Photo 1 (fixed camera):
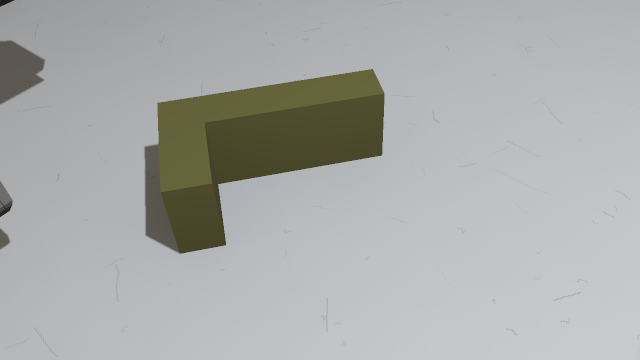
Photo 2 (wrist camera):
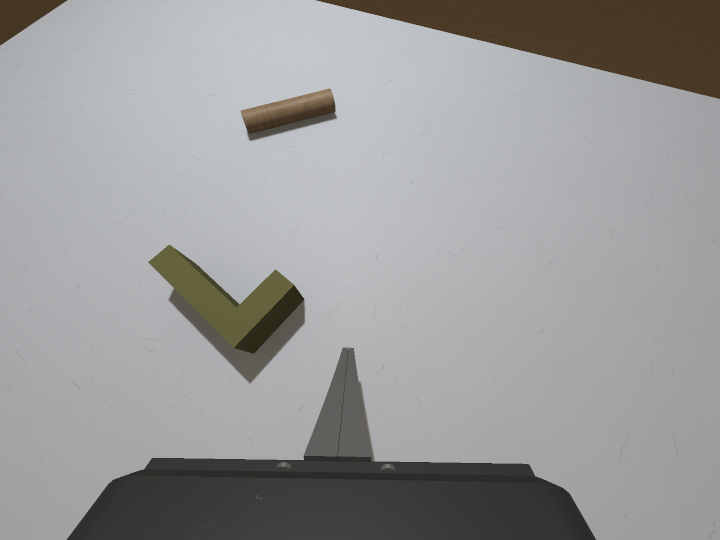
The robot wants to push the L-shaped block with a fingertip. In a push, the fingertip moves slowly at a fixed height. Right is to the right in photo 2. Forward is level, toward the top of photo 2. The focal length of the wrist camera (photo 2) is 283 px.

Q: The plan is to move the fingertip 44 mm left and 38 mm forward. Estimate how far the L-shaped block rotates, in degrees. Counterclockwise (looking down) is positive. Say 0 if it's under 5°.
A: 9

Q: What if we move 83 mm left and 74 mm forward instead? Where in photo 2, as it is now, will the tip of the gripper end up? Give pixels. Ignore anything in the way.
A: (226, 239)

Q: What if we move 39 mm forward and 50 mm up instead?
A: (343, 254)

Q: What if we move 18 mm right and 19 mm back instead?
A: (382, 392)

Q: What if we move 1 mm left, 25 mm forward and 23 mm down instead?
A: (350, 319)

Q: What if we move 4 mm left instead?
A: (341, 355)
